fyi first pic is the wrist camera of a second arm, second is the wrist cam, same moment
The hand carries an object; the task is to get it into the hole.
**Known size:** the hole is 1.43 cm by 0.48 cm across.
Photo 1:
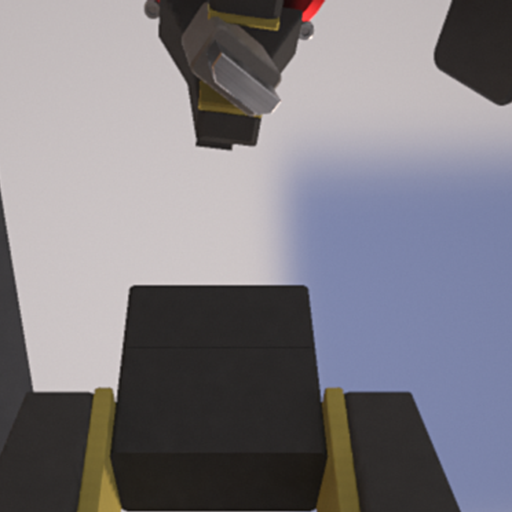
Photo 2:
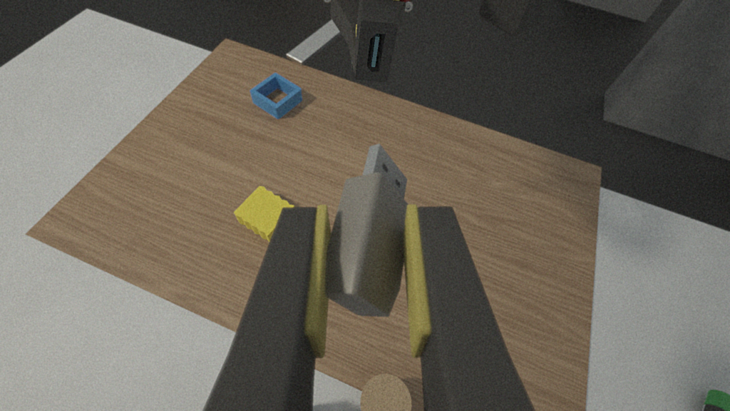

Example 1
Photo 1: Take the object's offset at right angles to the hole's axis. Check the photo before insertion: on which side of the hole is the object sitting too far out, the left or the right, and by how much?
The right, 4.6 mm
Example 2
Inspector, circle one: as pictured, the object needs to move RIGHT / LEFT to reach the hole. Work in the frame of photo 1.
Left
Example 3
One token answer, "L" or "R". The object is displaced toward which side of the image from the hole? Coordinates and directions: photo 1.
R
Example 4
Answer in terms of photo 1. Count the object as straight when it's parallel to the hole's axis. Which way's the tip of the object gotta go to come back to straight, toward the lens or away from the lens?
Away
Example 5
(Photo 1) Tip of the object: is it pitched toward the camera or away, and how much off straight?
Toward, 11.0°
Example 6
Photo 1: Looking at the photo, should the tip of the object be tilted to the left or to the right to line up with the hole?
To the left.
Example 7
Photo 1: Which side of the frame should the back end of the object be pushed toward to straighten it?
Right
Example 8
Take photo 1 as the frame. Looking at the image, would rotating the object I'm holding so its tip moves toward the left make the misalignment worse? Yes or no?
No
